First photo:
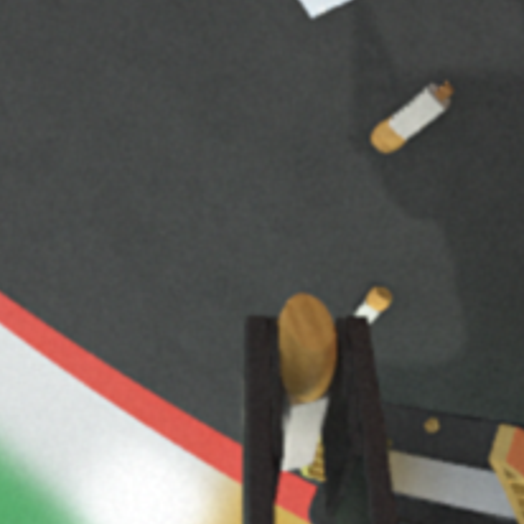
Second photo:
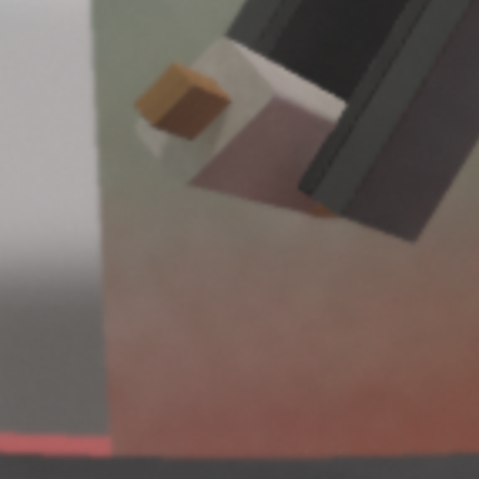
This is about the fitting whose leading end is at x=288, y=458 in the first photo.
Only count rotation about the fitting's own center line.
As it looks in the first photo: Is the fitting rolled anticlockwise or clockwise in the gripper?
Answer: anticlockwise
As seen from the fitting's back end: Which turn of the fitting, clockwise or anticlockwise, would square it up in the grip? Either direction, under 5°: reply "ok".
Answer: clockwise
